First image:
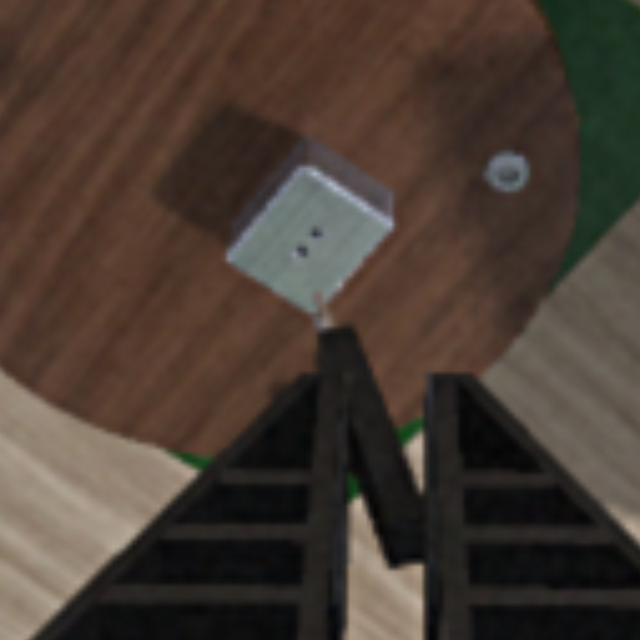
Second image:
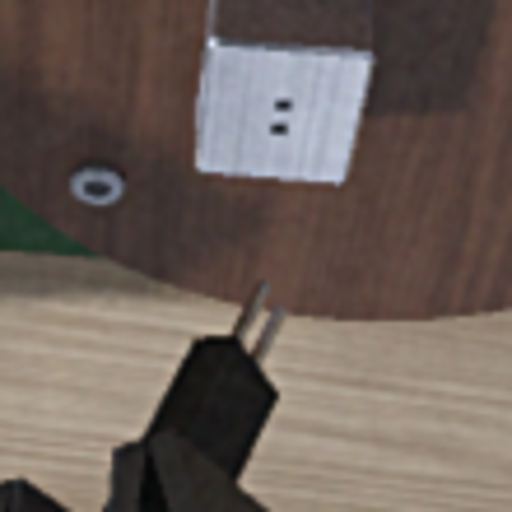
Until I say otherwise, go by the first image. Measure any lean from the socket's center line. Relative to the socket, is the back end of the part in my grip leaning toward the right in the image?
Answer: Yes
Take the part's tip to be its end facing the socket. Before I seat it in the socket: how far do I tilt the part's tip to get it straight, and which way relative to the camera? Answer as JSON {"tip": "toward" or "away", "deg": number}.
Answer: {"tip": "away", "deg": 10.8}
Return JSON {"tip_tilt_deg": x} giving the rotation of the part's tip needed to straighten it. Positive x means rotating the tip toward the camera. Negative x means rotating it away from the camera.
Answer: {"tip_tilt_deg": -10.8}
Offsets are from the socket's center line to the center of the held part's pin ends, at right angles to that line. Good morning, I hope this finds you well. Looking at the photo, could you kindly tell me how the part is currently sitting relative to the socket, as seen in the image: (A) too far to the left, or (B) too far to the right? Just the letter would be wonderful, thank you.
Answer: B
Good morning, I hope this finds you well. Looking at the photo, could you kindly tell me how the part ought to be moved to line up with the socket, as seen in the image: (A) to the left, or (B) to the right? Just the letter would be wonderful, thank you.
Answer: A
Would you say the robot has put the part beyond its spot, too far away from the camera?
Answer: No
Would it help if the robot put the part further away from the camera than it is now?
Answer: Yes
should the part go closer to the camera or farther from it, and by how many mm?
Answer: farther from the camera, 1.7 mm
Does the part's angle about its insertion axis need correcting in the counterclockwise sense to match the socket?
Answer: No.
